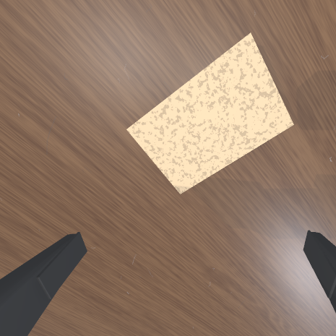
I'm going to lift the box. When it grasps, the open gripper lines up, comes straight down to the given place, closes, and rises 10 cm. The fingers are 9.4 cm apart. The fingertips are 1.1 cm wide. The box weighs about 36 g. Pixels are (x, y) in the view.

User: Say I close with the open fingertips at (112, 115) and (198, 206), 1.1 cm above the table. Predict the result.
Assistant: It slips out as the fingers close.
